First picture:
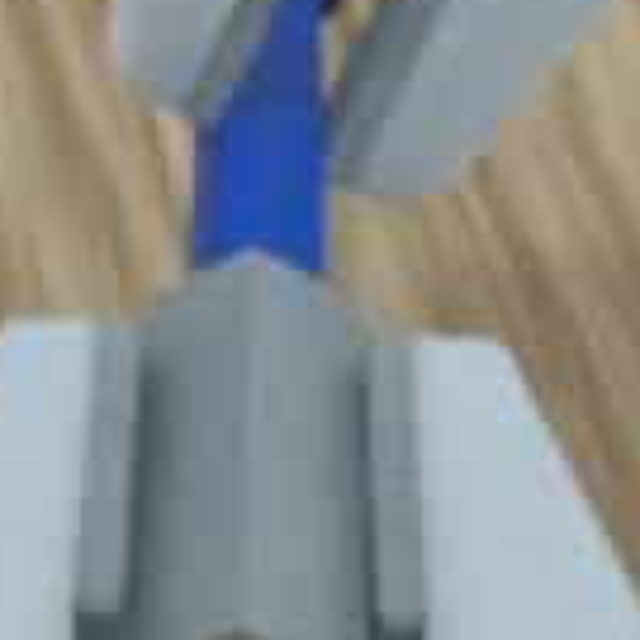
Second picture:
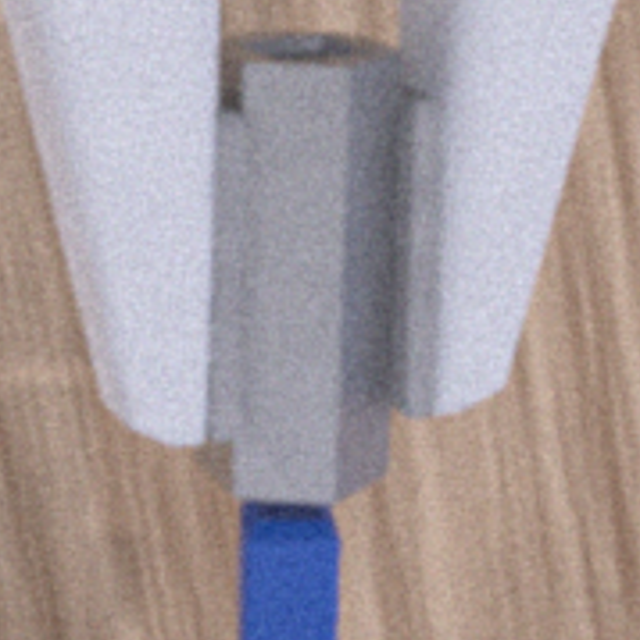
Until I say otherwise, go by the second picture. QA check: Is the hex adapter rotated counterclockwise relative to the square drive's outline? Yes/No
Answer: Yes
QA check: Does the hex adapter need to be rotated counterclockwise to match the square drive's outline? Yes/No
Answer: No
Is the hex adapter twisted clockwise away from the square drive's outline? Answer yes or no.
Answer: No
